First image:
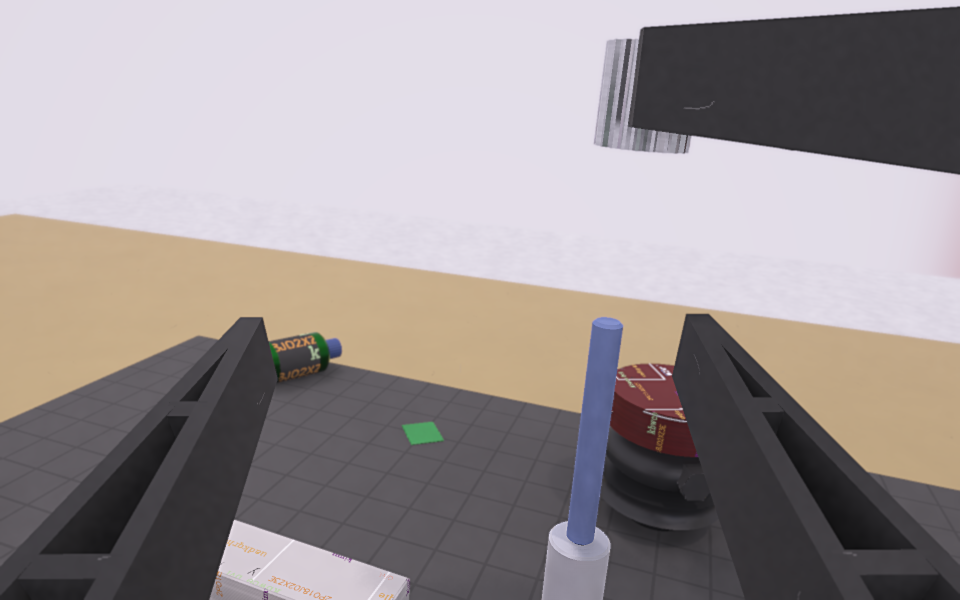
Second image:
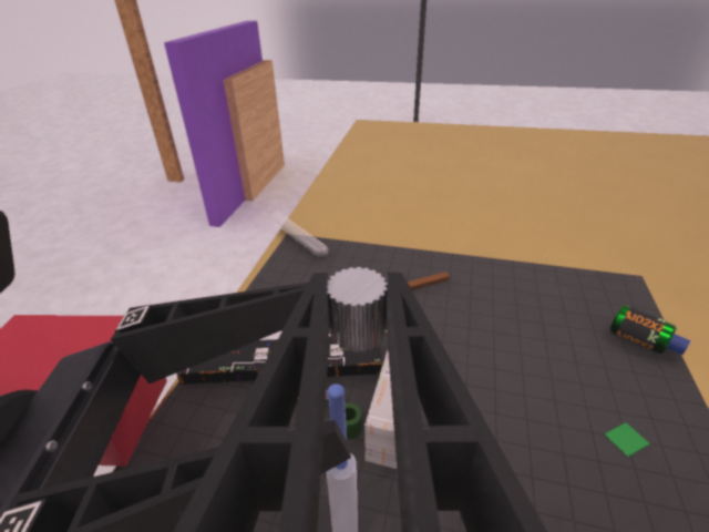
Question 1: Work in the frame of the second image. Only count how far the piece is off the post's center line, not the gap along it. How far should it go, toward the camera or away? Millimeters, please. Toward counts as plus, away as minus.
-3.7 mm

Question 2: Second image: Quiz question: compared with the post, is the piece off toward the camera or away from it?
Toward it

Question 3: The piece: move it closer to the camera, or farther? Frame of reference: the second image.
Farther

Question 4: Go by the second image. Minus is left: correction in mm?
-8.8 mm
